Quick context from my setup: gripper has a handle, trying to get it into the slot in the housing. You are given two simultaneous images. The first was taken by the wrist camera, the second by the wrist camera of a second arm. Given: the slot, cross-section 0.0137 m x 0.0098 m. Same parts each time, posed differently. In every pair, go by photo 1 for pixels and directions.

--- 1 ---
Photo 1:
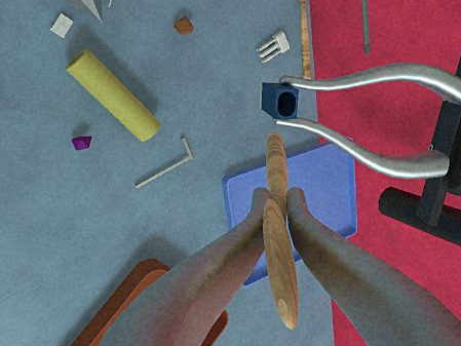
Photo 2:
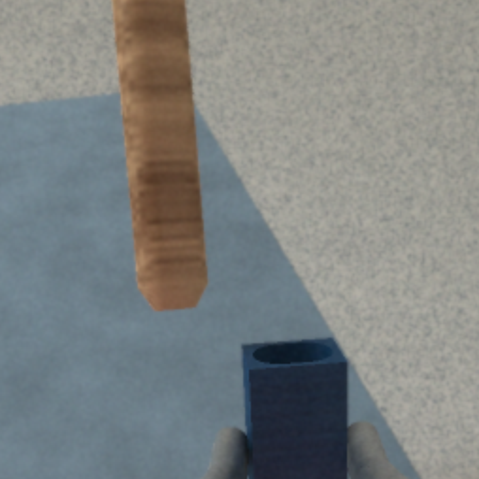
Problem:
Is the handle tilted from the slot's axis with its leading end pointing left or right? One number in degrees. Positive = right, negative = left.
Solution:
13.0

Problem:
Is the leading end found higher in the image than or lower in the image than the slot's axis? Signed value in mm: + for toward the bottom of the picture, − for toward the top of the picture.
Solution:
18.8

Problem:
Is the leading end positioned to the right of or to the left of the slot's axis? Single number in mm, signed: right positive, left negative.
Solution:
-7.7

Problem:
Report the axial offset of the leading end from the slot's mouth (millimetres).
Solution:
7.2 mm

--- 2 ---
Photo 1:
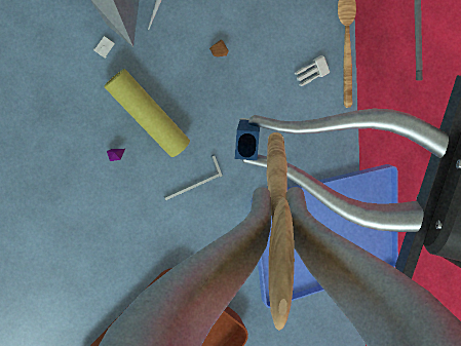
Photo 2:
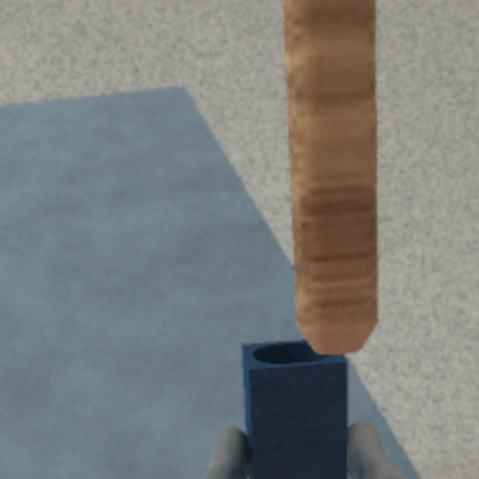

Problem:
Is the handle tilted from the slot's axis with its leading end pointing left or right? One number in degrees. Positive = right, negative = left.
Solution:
1.2

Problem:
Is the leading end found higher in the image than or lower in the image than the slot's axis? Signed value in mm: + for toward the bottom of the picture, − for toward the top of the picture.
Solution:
-3.4

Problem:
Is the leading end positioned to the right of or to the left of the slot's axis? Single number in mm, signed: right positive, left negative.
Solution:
15.4

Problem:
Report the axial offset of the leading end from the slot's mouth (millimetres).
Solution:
5.7 mm
